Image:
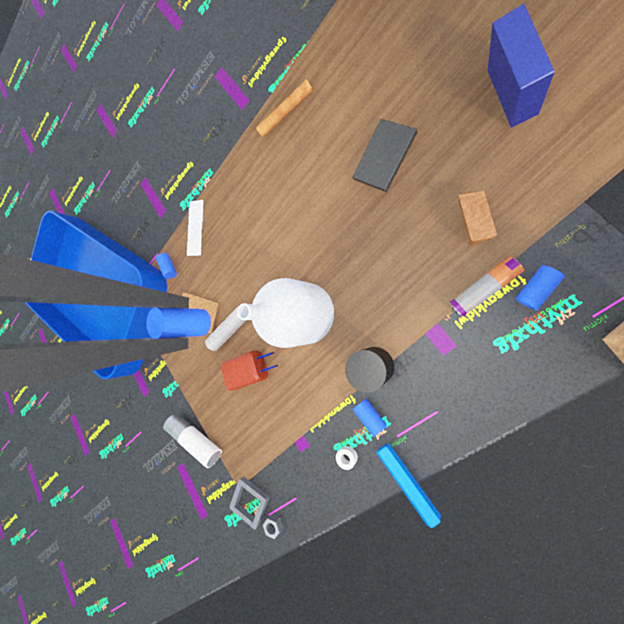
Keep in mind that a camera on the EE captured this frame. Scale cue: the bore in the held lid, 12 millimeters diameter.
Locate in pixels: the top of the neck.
(243, 311)
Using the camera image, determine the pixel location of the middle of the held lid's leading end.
(202, 322)
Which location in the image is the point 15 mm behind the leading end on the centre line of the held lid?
(177, 322)
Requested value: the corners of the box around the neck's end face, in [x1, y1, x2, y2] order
[237, 303, 250, 319]
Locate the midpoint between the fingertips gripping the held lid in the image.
(179, 323)
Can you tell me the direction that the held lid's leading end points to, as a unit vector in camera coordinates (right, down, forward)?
[0.54, 0.01, 0.84]
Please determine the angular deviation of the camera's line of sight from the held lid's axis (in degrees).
52°
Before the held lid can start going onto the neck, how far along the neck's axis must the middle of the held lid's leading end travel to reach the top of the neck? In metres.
0.043 m
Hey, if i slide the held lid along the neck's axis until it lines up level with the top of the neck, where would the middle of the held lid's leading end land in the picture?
(250, 321)
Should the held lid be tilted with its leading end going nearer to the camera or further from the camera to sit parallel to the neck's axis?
further
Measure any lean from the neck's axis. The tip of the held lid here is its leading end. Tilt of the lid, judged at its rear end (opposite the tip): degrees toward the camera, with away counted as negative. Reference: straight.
-7°
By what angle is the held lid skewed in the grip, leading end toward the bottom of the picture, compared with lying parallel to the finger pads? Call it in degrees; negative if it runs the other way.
-1
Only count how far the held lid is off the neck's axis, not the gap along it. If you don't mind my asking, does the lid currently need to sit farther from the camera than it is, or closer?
farther
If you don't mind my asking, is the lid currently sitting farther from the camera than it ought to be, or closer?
closer
